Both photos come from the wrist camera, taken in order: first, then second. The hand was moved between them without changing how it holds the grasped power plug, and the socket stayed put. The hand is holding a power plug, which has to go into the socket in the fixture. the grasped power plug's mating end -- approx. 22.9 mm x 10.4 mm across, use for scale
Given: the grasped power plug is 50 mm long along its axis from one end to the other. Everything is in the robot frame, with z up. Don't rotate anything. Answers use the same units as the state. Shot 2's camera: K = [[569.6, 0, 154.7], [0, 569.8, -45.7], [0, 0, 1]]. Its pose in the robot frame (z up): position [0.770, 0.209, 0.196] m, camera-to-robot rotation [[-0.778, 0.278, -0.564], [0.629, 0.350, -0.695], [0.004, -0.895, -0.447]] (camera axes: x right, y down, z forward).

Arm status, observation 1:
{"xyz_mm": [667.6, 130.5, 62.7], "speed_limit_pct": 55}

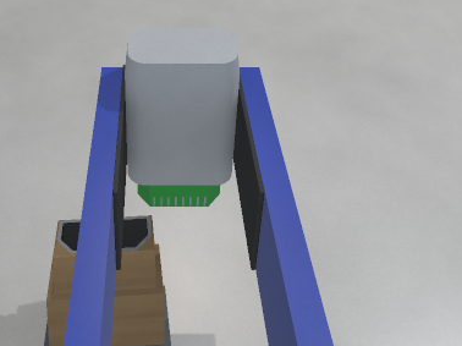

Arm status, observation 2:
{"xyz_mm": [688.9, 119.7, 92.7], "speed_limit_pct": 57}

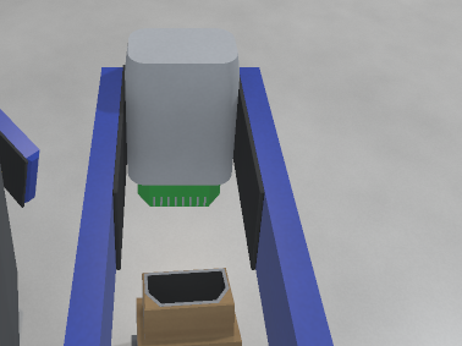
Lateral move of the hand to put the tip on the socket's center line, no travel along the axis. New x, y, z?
[684.6, 118.4, 91.9]

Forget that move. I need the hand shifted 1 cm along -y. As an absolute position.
[688.9, 109.7, 92.7]
